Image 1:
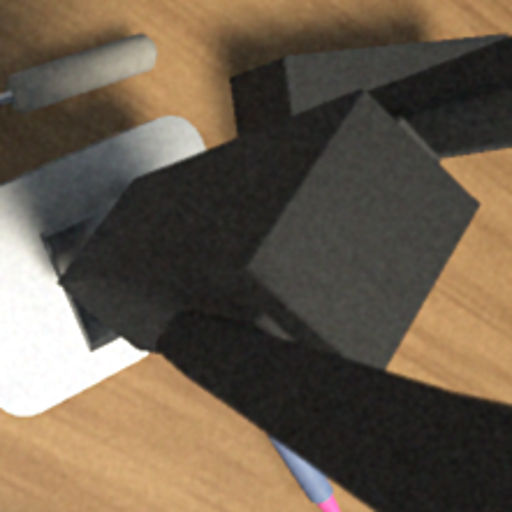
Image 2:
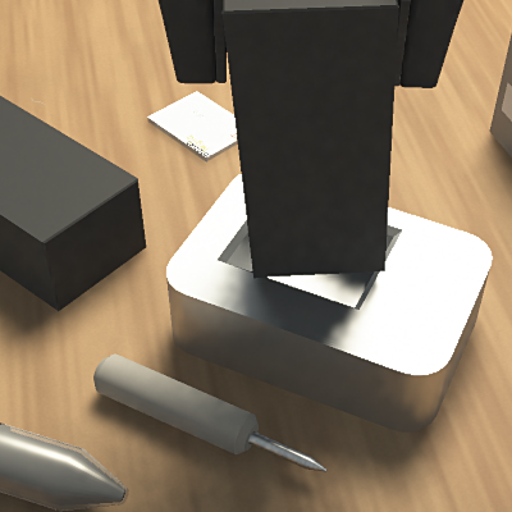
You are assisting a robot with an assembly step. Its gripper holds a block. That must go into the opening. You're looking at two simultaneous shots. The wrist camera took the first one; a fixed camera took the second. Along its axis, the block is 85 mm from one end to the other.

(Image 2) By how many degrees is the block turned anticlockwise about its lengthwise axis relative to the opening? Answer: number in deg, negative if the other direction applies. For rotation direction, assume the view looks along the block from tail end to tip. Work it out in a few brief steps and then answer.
Across its tip, its midline runs from (254, 240) to (378, 234)
Matched to the opening, that would run from (260, 220) to (374, 255)
So it's rolled about 26° anticlockwise
Answer: 26
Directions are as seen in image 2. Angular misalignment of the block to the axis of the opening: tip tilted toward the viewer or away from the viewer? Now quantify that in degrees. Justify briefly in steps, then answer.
Tip at (316, 237)
50 mm back along its center line: (312, 99)
If it were straight, that would be at (326, 91)
The difference has a component of 8.1 px toward the viewer
At about 2.39 px/mm, that's 8.1 / 2.39 = 3.4 mm
Its tail end leans asin(3.4 / 50) = 4° that way, so its tip points away from the viewer
Answer: Away, 4 deg
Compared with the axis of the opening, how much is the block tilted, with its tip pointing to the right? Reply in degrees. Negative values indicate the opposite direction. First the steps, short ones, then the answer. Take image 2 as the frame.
Tip at (316, 237)
50 mm back along its center line: (312, 99)
If it were straight, that would be at (326, 91)
The difference has a component of 13.3 px to the left
At about 4.07 px/mm, that's 13.3 / 4.07 = 3.3 mm
Its tail end leans asin(3.3 / 50) = 4° that way, so its tip points to the right
Answer: 4
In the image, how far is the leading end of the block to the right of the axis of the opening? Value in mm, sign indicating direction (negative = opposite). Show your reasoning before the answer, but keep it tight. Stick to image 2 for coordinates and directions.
Tip at (316, 237), opening at (312, 244)
Gap along the axis ≈ 3.3 mm
Pushed straight in, it lands at (316, 245)
Its miss has a component of 4.1 px to the right
Scale that way ≈ 3.46 px/mm
Offset = 4.1 / 3.46 = 1.2 mm
Answer: 1.2
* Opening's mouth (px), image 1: (132, 261)
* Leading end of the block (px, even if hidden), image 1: (134, 263)
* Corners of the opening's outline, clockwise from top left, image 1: (48, 237), (171, 180), (212, 283), (93, 345)
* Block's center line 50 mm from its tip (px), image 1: (240, 250)
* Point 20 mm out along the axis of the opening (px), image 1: (167, 264)
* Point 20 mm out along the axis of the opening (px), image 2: (315, 192)
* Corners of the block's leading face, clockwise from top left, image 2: (254, 206), (374, 200), (383, 271), (255, 277)
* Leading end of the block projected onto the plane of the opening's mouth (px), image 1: (129, 263)
